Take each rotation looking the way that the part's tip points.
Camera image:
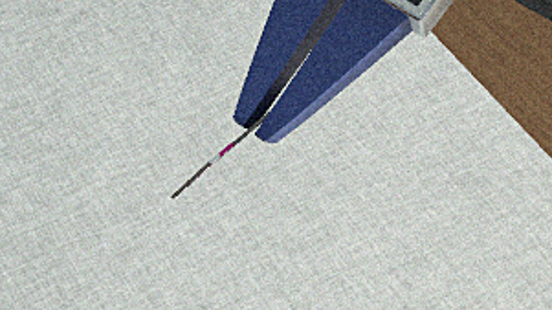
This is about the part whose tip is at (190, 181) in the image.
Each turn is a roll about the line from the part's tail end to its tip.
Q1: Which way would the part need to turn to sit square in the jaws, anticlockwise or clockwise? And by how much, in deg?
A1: clockwise, 17.2 deg
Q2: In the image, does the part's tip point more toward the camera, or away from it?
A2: toward
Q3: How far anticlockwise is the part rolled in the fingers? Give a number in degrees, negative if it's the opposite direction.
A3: 17.2
